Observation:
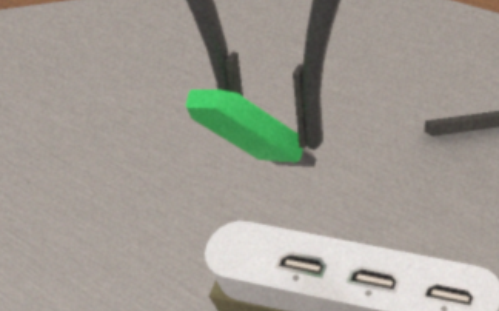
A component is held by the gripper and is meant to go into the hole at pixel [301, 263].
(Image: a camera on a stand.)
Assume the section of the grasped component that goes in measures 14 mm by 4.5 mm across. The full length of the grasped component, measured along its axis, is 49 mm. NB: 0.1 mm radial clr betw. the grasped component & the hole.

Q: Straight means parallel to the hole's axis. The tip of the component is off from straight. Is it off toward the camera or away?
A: away

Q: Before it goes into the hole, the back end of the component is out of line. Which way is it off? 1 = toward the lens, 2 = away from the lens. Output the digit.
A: 1

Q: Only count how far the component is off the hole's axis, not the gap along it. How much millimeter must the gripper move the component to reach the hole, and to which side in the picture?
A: 11.9 mm to the left

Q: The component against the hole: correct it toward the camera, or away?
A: toward the camera

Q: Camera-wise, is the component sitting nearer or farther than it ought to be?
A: farther

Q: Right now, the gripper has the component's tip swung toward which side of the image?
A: Right
